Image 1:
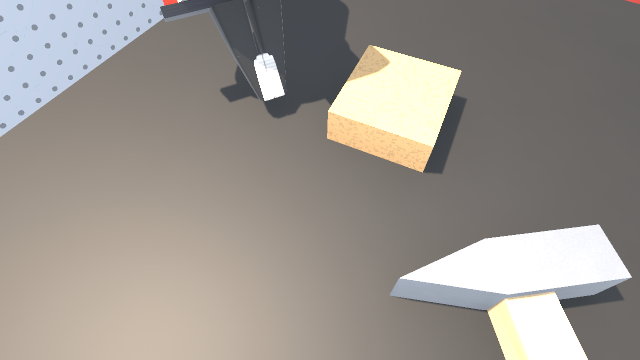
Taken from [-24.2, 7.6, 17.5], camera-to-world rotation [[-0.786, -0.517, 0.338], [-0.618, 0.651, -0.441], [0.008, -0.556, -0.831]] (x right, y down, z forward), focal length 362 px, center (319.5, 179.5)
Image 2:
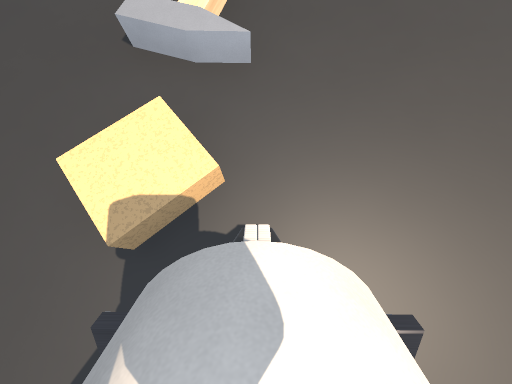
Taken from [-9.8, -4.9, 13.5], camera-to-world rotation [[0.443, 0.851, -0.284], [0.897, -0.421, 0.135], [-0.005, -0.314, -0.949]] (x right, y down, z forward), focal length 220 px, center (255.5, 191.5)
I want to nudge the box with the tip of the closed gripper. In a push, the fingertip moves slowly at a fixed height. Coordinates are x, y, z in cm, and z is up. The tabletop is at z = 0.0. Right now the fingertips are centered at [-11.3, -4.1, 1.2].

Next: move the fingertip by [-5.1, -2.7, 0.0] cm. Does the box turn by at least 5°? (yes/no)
yes

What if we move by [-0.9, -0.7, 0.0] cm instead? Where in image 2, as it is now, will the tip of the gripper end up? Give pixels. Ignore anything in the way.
[238, 224]

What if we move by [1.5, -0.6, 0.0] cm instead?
[259, 264]
